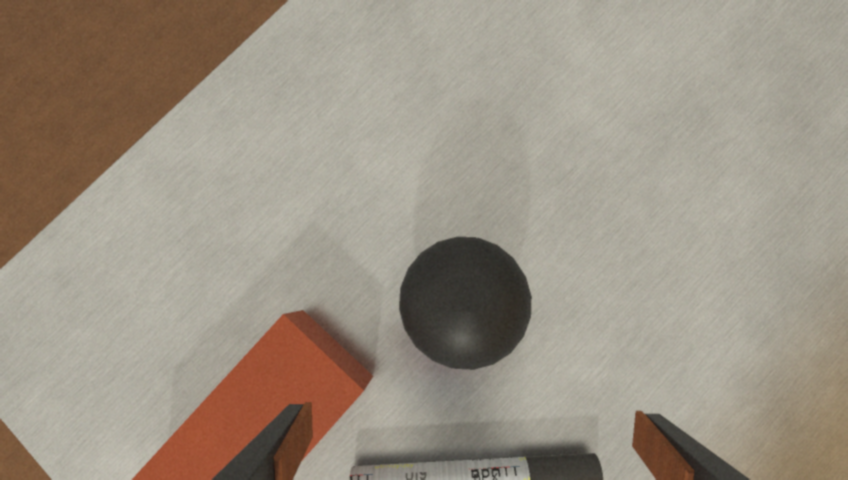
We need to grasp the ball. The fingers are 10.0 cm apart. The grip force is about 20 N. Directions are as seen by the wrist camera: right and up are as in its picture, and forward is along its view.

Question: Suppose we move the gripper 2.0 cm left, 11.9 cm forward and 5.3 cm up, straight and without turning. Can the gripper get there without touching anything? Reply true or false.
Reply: false
